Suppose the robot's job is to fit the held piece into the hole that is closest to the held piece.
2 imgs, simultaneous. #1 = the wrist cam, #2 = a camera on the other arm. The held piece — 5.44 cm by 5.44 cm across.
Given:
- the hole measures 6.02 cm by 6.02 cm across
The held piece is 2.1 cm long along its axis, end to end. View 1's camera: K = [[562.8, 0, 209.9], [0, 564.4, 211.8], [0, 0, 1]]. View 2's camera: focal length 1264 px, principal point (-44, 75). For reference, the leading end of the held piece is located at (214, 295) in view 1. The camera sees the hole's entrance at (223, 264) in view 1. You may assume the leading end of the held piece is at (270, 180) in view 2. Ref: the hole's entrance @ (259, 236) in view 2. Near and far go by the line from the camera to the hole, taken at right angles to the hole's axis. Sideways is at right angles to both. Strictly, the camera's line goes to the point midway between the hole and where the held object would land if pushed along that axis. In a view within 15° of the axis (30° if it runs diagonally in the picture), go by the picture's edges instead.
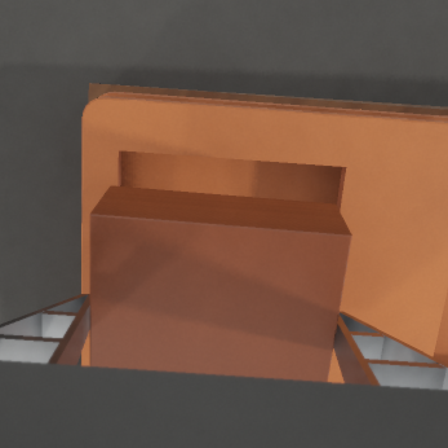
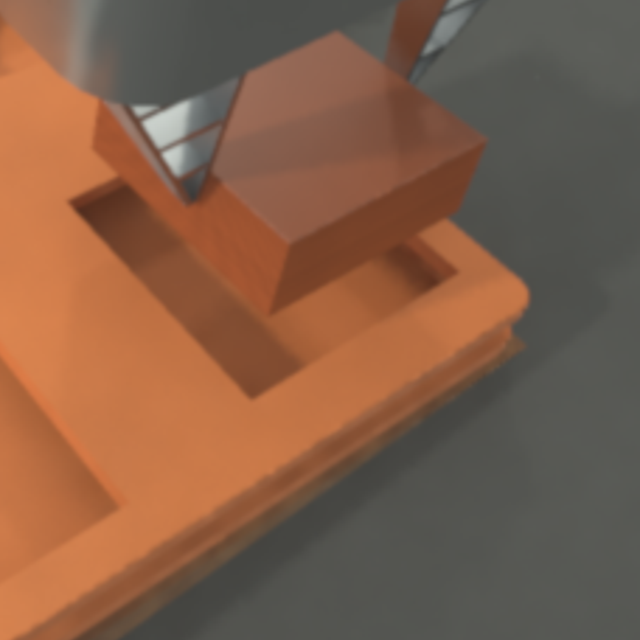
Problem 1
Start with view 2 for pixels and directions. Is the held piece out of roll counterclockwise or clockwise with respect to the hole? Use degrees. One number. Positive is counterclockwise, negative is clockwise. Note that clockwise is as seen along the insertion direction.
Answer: 0
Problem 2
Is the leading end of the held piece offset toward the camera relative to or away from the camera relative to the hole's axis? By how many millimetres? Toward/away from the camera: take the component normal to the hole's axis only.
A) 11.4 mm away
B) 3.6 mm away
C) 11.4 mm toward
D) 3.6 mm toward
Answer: B
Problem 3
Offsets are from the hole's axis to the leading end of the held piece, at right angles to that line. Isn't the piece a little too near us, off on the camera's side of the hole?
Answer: No
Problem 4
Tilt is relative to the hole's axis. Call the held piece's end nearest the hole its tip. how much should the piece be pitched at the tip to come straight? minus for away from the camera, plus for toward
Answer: -3°
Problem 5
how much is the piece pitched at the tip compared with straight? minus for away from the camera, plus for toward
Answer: +3°
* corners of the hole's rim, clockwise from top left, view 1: (118, 150), (346, 167), (317, 366), (113, 352)
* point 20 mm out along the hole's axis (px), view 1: (225, 296)
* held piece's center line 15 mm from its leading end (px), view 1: (212, 325)
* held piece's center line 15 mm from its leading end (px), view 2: (285, 128)
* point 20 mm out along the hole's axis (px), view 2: (277, 173)
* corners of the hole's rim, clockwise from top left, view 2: (65, 201), (265, 104), (460, 272), (251, 400)
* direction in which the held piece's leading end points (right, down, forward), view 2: [-0.04, 0.77, 0.64]
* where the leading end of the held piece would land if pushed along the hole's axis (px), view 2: (258, 223)
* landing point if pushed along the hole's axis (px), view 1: (214, 273)
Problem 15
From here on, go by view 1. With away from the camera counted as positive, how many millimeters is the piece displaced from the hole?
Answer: 2.6 mm
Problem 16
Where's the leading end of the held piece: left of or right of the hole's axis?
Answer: left
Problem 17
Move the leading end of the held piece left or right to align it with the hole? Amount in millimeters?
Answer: 2.7 mm right
